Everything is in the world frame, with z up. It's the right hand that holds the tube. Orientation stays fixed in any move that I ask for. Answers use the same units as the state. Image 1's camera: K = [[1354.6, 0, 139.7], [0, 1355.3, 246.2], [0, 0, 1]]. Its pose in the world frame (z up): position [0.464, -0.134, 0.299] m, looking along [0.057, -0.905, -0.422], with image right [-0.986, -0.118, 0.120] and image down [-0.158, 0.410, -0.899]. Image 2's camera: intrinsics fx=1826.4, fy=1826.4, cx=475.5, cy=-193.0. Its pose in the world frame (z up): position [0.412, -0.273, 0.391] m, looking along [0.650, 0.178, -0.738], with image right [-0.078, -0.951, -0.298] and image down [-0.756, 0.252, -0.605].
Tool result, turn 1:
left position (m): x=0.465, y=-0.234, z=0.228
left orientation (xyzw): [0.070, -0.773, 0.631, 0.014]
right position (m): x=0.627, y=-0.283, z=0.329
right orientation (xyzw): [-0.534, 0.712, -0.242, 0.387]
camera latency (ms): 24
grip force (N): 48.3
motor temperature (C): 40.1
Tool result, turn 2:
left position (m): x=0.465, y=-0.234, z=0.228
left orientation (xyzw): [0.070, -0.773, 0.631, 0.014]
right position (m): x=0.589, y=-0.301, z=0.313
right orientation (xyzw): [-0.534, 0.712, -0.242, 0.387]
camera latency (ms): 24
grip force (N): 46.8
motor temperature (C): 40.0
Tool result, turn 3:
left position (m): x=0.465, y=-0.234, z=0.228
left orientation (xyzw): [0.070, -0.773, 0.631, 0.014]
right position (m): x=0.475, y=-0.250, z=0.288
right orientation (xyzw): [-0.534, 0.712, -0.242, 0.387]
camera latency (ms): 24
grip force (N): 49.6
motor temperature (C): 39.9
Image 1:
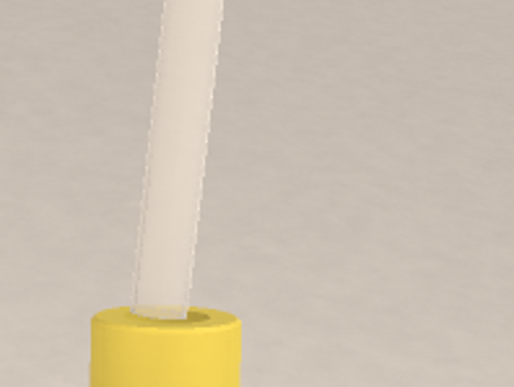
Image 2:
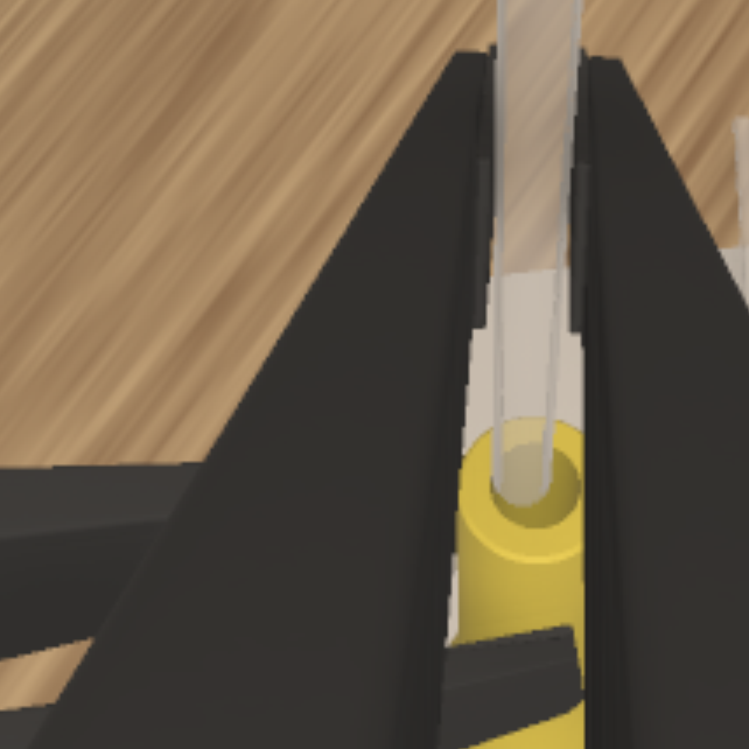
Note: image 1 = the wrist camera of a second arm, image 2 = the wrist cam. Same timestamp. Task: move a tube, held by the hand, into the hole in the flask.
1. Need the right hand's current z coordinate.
0.288 m
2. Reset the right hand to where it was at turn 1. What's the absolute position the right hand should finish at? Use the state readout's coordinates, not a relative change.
x=0.627, y=-0.283, z=0.329
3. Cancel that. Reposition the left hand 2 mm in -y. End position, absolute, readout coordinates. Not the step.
x=0.465, y=-0.236, z=0.228
